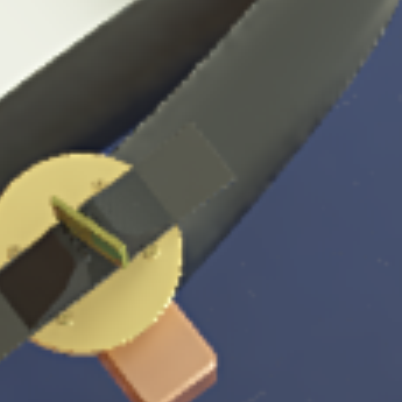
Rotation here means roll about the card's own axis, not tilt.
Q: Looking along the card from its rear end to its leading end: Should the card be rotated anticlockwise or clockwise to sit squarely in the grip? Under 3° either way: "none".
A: anticlockwise
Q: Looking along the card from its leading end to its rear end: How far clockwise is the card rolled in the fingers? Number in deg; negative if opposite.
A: -16
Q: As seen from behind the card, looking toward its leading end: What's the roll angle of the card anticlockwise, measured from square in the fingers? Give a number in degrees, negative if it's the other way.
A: -16
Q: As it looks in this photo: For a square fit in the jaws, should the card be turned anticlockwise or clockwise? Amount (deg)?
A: clockwise, 16°
